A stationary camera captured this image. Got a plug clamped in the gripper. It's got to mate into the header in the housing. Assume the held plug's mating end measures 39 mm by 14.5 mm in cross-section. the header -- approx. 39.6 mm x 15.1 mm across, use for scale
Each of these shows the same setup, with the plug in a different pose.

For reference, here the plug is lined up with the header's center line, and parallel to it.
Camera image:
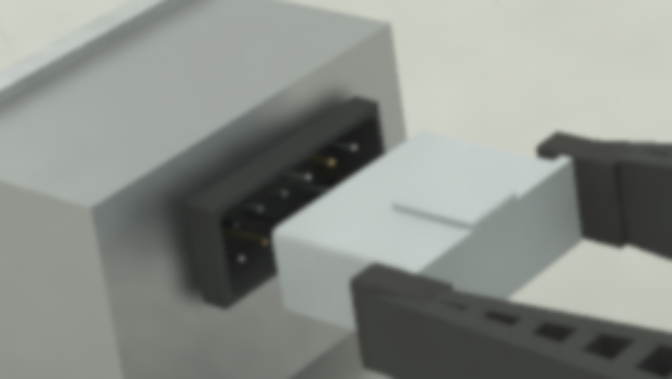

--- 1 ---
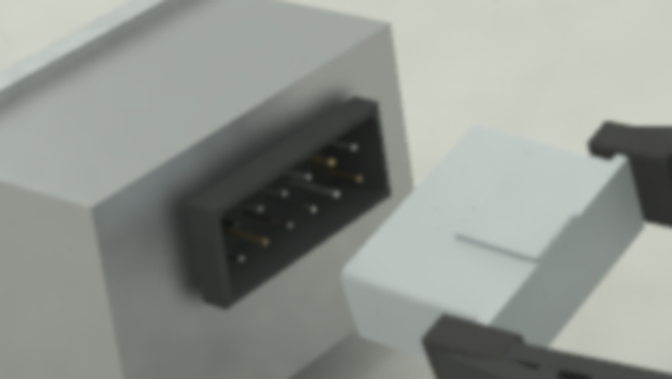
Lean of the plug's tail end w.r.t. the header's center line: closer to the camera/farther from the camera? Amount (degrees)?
Farther, 2.1°

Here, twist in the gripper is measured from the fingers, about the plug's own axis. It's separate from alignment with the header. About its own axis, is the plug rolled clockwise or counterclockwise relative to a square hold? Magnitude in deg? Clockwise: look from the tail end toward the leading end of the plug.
0.0°

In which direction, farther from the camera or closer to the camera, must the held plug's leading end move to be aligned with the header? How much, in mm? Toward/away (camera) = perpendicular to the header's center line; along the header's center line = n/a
Closer, 8.0 mm

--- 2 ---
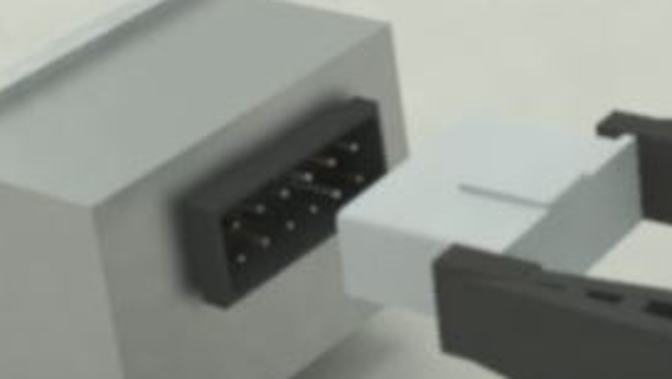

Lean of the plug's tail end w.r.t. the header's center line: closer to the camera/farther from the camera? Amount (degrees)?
Farther, 4.9°

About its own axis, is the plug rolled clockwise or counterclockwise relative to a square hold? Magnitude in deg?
0.0°

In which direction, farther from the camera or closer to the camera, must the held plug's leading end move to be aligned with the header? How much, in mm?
Farther, 4.6 mm

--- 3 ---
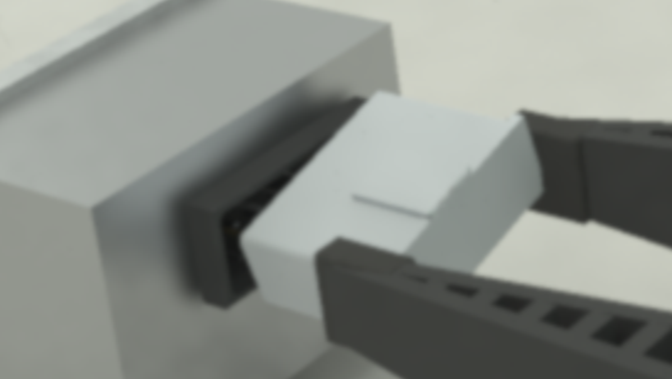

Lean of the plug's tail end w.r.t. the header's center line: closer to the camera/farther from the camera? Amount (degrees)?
0.0°

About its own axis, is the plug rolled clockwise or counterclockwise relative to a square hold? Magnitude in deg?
Counterclockwise, 14.1°

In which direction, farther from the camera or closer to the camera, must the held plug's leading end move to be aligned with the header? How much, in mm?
Closer, 0.6 mm

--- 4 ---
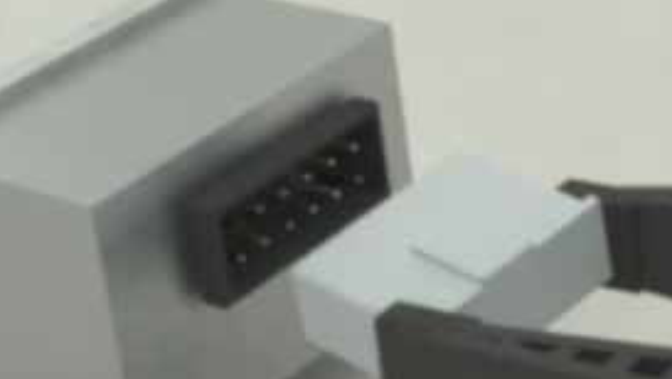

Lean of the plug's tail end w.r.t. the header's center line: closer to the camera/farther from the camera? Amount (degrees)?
Closer, 4.0°

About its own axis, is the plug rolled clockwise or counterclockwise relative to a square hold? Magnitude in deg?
Counterclockwise, 11.4°

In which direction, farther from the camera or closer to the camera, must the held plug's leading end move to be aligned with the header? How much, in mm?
Closer, 2.0 mm

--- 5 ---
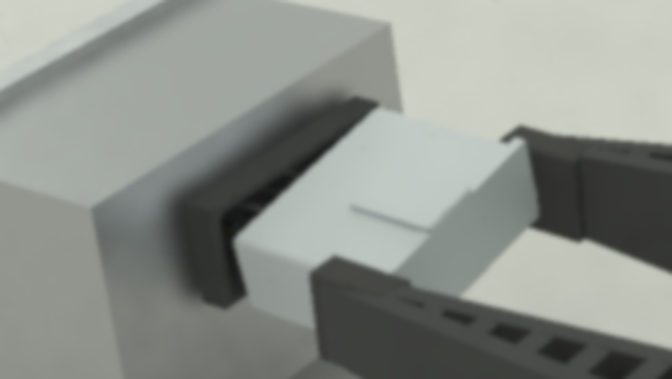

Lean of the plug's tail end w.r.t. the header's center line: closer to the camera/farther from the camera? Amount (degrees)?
Farther, 1.9°

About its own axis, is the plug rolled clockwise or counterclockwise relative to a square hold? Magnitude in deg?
Counterclockwise, 9.3°

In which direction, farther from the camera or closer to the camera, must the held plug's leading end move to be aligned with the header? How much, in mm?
Farther, 0.1 mm

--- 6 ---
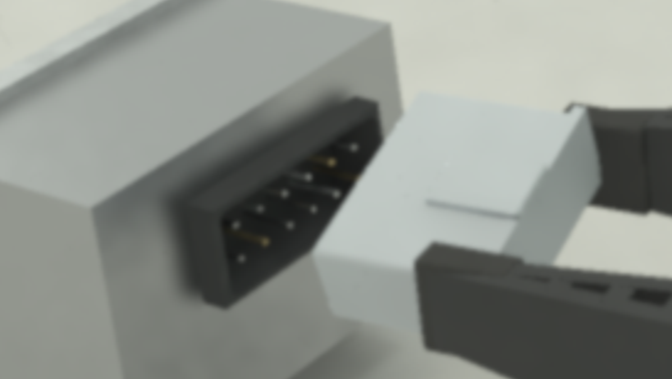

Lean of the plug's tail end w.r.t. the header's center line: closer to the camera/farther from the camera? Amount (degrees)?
Farther, 8.7°

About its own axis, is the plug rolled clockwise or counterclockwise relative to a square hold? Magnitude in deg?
Counterclockwise, 15.3°

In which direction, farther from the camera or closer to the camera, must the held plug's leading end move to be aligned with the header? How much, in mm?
Farther, 2.6 mm

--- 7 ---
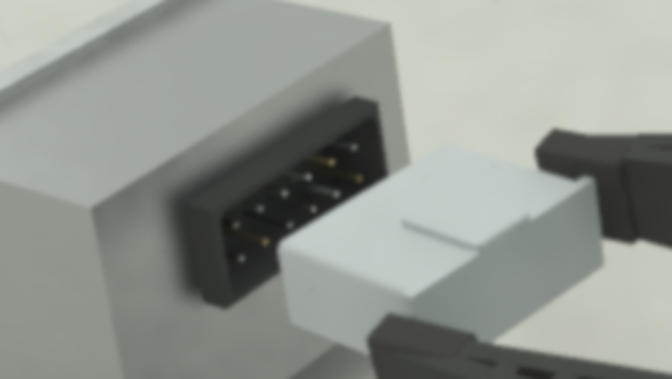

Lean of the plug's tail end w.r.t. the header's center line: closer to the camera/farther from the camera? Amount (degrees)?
Closer, 4.4°

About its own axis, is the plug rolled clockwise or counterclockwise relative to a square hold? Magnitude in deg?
Clockwise, 8.2°

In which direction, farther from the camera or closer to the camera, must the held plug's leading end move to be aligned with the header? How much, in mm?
Farther, 8.2 mm
